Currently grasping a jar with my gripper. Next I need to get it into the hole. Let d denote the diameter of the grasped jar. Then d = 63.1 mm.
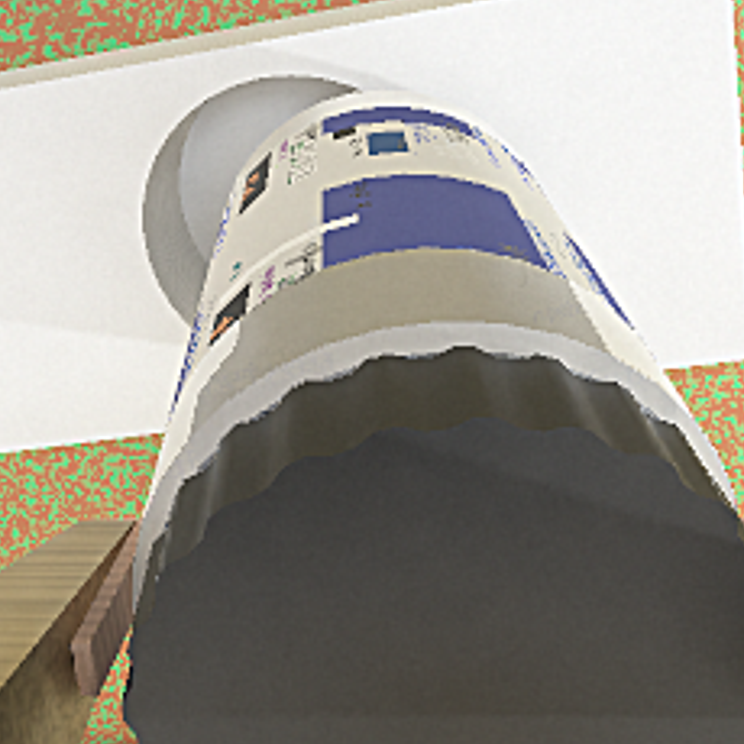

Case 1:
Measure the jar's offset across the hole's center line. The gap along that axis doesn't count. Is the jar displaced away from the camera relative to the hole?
No

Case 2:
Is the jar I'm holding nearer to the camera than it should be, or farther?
It's nearer than it should be.

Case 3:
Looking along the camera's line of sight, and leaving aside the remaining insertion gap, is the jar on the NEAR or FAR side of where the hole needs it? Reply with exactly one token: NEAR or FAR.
NEAR

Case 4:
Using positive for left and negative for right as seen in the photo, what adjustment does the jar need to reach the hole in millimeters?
+16.6 mm

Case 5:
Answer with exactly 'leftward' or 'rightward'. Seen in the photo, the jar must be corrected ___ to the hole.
leftward

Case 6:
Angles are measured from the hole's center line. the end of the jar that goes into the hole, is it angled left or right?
left

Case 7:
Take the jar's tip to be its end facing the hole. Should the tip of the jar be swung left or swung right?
It should be swung right.
